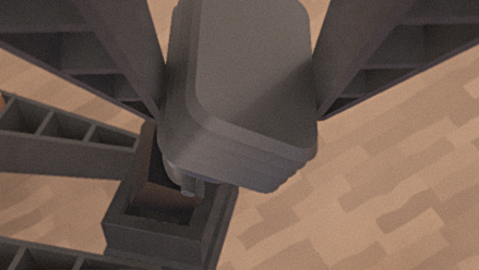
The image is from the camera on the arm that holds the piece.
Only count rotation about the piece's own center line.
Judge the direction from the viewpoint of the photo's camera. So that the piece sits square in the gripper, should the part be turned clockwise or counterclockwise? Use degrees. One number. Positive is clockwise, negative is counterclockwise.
-2

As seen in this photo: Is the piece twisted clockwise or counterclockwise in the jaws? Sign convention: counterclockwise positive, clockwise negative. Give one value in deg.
-2
